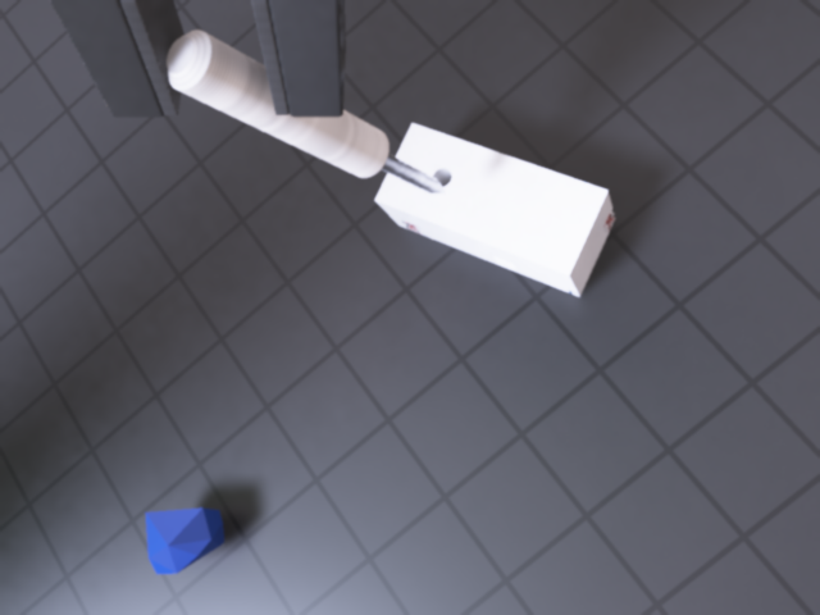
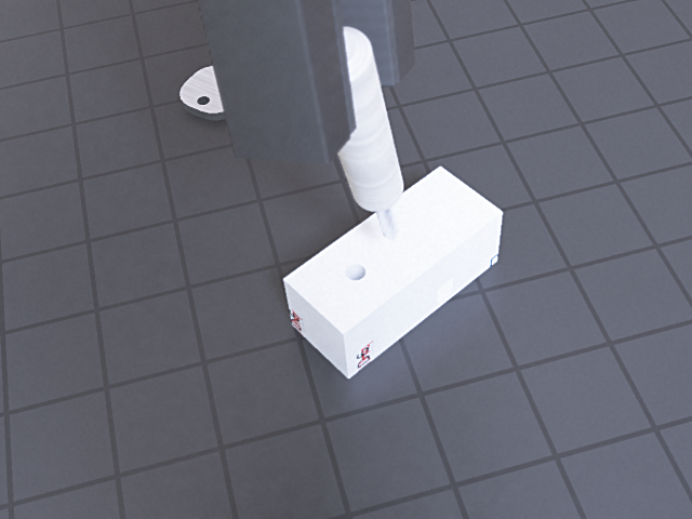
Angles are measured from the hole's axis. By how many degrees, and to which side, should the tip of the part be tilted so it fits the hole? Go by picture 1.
18° to the left

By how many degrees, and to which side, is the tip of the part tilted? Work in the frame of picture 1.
18° to the right

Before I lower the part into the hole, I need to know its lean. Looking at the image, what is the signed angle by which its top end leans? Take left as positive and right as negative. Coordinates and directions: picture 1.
18°

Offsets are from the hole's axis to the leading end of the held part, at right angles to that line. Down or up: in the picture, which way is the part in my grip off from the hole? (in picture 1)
down

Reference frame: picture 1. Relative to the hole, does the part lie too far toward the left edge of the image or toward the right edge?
It lies too far toward the right edge.
